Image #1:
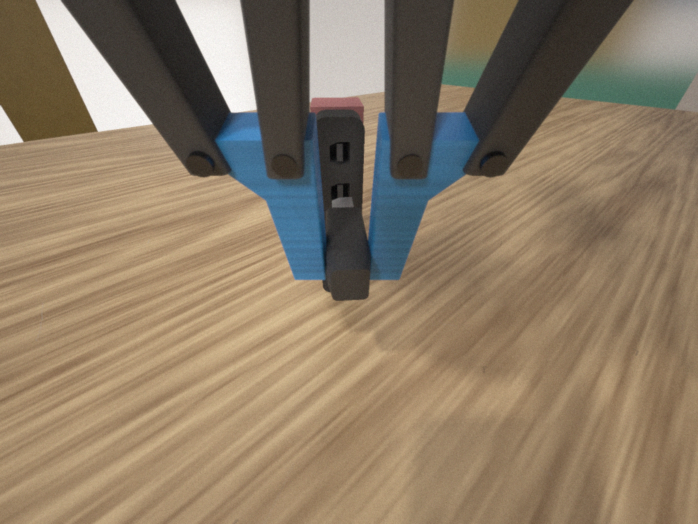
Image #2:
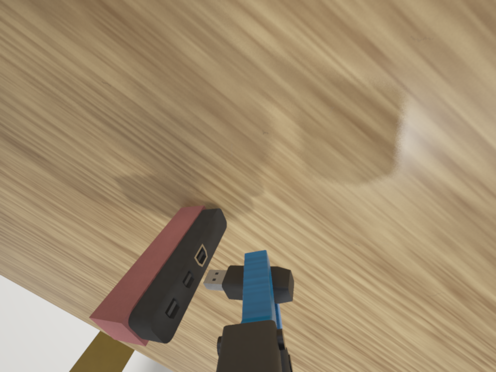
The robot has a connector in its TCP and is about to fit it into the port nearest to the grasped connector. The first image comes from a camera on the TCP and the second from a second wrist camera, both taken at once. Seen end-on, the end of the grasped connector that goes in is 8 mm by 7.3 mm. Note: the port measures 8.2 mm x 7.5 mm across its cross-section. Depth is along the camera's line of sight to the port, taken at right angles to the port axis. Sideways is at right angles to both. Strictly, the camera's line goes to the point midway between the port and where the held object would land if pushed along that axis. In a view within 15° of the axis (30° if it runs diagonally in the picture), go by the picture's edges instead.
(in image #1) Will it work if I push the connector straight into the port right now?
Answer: Yes. It's lined up and straight, so slide it straight in.
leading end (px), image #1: [341, 207]
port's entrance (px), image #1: [340, 193]
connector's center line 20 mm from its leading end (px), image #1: [345, 236]
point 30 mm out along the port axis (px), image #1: [344, 232]
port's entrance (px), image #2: [189, 279]
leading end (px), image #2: [208, 280]
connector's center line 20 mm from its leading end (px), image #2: [243, 282]
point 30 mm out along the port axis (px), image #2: [238, 282]
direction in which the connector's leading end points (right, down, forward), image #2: [-0.92, 0.12, 0.37]
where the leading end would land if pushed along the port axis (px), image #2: [189, 279]
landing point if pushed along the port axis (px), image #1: [340, 193]
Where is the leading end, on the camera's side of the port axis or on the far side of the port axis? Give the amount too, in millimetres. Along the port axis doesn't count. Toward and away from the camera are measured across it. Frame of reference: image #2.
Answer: 0.0 mm
